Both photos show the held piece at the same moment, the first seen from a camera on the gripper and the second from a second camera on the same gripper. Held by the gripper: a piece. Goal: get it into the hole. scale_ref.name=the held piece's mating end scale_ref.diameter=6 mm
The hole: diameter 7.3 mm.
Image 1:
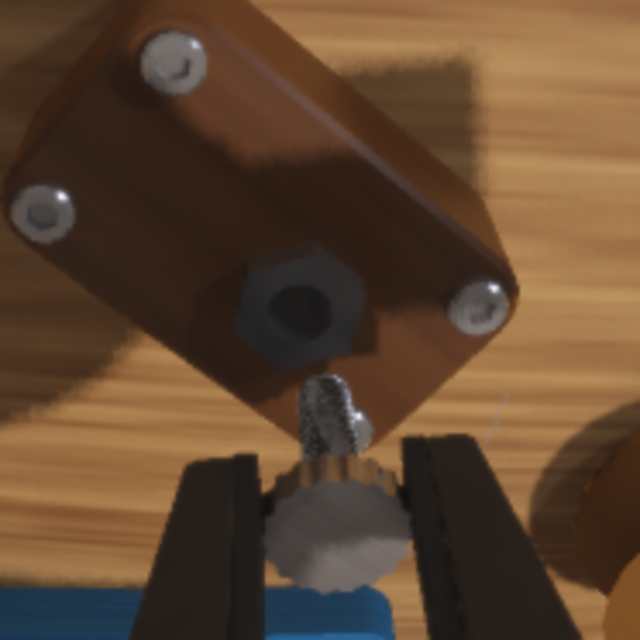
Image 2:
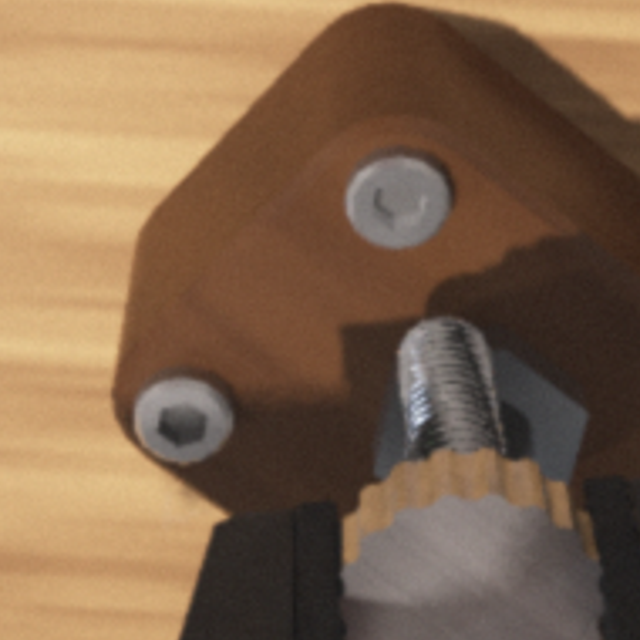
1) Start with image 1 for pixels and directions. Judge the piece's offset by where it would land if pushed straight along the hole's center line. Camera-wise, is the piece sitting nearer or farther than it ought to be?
farther

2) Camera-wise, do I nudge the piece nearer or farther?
nearer

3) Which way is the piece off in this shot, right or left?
It's off to the right.

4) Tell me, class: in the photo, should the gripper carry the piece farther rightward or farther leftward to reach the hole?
It should carry it farther leftward.
